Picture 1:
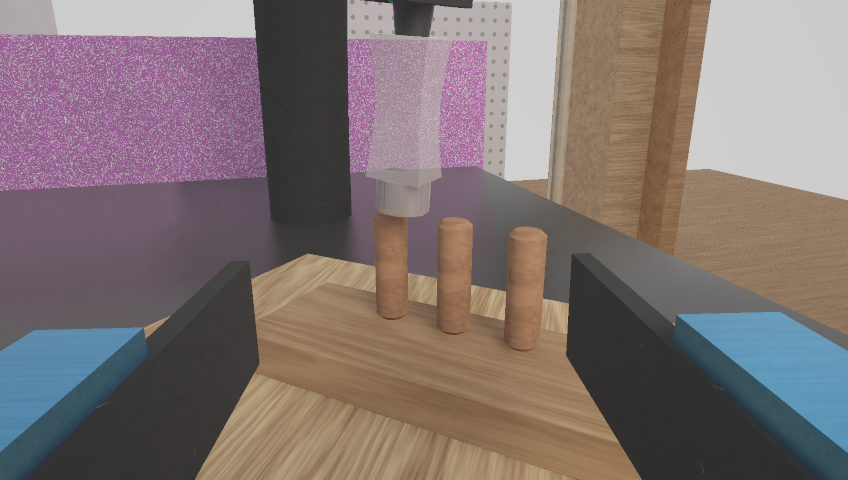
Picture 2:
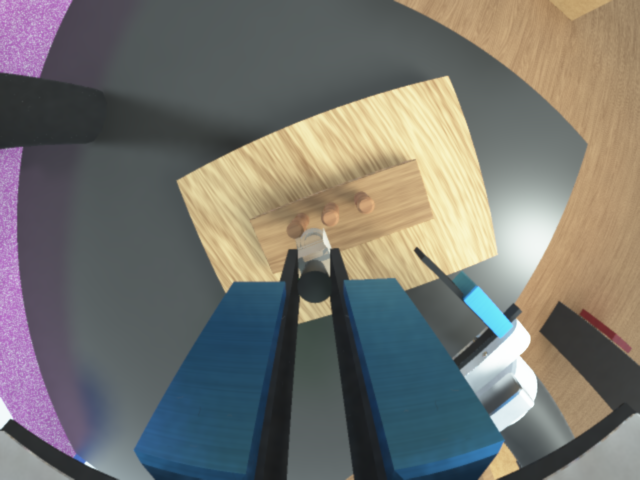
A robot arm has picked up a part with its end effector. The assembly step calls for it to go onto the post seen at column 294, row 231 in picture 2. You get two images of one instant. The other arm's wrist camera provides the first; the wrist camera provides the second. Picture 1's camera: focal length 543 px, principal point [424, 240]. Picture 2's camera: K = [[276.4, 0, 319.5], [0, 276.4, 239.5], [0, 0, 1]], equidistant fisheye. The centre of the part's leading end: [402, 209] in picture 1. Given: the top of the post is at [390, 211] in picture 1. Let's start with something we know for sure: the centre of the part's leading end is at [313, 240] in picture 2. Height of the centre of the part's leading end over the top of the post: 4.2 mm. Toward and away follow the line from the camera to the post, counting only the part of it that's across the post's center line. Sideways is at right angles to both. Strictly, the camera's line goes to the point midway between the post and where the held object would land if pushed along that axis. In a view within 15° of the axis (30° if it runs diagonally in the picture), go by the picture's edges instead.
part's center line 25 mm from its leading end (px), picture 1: [406, 129]
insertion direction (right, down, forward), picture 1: [0.00, 0.95, 0.30]
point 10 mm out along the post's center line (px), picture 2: [292, 234]
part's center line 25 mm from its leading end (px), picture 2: [314, 252]
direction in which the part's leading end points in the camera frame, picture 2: [-0.03, -0.25, 0.97]
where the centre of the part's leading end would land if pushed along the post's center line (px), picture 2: [314, 239]
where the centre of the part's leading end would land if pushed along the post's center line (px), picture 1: [402, 221]
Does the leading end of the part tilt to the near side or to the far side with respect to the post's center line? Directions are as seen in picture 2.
far side
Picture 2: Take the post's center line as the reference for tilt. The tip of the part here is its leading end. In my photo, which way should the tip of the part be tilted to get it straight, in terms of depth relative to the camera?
Toward the camera
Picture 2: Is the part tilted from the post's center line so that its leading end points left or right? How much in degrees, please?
5° left
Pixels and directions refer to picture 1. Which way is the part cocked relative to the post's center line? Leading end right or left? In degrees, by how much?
4° left
